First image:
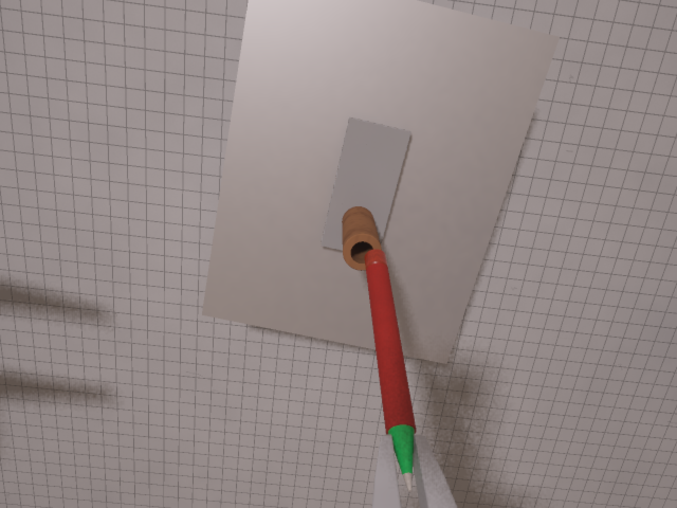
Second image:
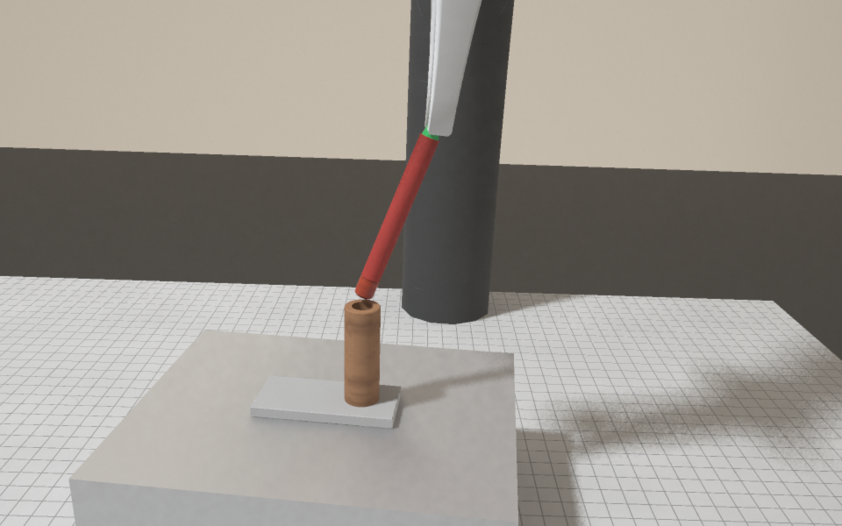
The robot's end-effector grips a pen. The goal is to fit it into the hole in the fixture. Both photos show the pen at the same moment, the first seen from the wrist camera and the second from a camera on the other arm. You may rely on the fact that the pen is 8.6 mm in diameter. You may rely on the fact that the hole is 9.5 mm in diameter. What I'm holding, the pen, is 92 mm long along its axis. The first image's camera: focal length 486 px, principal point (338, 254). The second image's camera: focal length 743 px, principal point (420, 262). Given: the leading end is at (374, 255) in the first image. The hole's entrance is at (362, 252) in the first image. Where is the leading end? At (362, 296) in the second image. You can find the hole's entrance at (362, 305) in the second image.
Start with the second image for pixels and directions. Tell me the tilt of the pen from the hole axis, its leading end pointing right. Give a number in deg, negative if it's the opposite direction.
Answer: -21.3

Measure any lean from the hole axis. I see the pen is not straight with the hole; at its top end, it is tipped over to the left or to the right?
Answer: It is tipped to the right.

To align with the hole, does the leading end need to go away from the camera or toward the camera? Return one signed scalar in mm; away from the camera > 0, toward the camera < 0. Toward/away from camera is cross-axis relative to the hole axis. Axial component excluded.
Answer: -5

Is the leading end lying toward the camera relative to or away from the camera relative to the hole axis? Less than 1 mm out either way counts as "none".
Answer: away

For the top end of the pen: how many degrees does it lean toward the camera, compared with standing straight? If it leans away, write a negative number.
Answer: -3.6°

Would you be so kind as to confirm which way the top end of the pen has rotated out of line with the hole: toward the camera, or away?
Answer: Away
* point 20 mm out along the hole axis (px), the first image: (364, 270)
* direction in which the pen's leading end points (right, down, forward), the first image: [-0.04, -0.65, 0.76]
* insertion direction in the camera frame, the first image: [0.00, -0.33, 0.94]
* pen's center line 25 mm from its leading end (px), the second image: (384, 245)
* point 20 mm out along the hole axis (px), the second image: (362, 262)
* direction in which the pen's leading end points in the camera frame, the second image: [-0.39, 0.89, 0.23]
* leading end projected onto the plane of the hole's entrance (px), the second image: (362, 301)
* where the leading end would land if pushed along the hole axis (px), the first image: (374, 253)
